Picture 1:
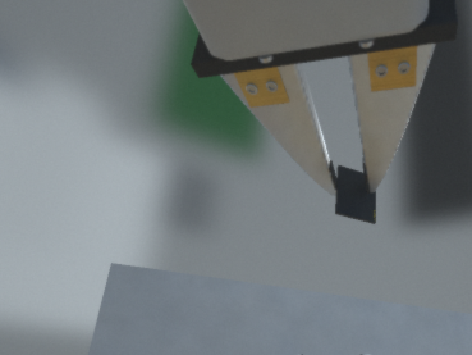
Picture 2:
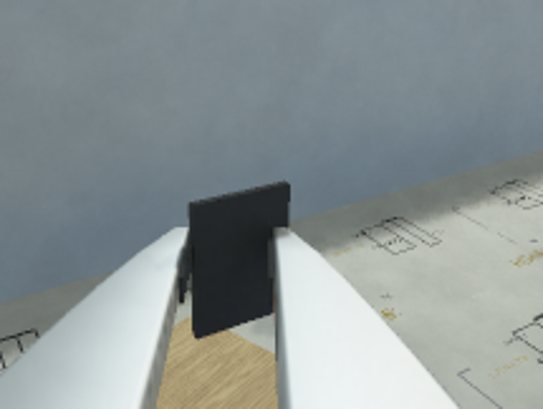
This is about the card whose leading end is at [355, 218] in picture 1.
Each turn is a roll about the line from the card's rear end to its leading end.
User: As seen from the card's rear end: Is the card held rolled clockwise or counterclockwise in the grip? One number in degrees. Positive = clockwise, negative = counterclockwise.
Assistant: -31.0
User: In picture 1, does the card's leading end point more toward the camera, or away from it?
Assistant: toward
